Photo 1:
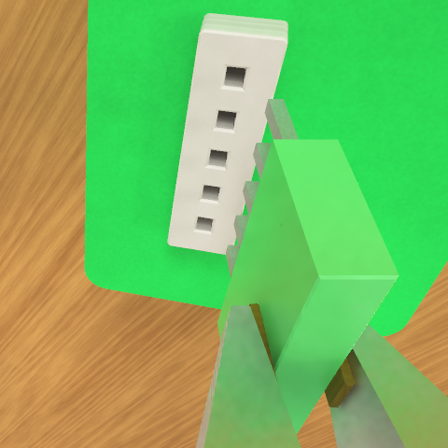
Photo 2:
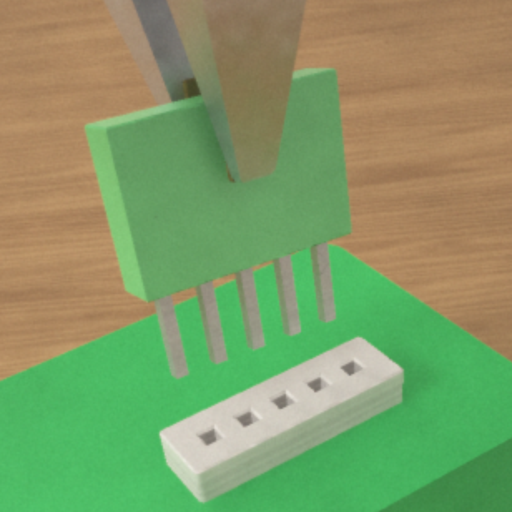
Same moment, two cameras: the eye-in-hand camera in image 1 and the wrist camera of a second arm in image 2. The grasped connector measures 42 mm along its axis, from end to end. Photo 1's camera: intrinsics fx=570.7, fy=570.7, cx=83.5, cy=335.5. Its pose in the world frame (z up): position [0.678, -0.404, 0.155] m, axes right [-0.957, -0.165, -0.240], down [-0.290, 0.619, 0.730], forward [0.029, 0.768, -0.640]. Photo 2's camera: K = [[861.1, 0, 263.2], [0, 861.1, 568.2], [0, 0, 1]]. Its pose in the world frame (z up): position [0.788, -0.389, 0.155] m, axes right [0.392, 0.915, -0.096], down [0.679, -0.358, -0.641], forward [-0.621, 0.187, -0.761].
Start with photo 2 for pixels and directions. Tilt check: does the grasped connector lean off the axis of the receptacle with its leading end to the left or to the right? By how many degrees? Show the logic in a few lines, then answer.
Leading end at (256, 346)
30 mm back along its center line: (226, 173)
If it were straight, that would be at (237, 188)
The difference has a component of 9.3 px to the left
At about 6.16 px/mm, that's 9.3 / 6.16 = 1.5 mm
Its back end leans asin(1.5 / 30) = 3° that way, so its leading end points to the right
Answer: Right, 3°
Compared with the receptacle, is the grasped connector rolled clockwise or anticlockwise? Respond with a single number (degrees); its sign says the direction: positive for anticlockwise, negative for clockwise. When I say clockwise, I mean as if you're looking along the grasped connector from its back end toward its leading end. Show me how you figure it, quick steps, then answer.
Across its leading end, its midline runs from (174, 377) to (332, 317)
Matched to the receptacle, that would run from (174, 377) to (332, 317)
So it's rolled about 0°
Answer: 0
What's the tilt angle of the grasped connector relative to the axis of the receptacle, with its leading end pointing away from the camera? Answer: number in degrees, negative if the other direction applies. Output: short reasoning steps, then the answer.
If it were straight, the grasped connector would be seen about 55° from end-on
It's seen about 69° from end-on
Its back end leans 69 - 55 = 14° further from the camera, so its leading end points nearer to the camera
Answer: -14
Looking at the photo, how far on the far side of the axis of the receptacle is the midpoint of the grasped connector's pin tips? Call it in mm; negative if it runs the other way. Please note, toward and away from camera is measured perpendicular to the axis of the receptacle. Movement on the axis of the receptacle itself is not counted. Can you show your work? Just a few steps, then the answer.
Photo 2: leading end at (256, 346), receptacle at (283, 399)
Photo 1: leading end at (250, 186), receptacle at (217, 159)
Let g be the gap along the axis, d the offset away from photo 2's camera, and s the offset to the right in photo 2
s ≈ -3.9 mm
In photo 2 it looks 10.2 mm out along the axis: 0.78 g + 0.63 d + 0.01 s = 10.2
In photo 1 it looks 6.7 mm across the axis (right is positive): 0.86 d - 0.51 s = 6.7
Solving: g = 8.7 mm, d = 5.5 mm
Answer: +5.5
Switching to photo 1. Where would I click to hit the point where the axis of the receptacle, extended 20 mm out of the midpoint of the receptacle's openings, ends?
(207, 221)
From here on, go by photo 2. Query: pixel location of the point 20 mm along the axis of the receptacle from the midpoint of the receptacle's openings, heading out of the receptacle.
(274, 307)
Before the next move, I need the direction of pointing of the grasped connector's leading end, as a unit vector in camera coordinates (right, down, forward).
[0.16, 0.80, 0.58]
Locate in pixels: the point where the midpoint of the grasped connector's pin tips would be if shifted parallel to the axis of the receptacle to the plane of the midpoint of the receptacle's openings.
(260, 384)
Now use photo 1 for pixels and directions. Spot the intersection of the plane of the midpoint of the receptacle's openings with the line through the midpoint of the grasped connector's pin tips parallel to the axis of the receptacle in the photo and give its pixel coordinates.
(253, 160)
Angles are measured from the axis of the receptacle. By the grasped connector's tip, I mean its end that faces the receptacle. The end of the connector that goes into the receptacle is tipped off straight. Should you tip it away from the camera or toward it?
away
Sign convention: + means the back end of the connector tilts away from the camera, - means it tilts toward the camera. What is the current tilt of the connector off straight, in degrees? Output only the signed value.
+6
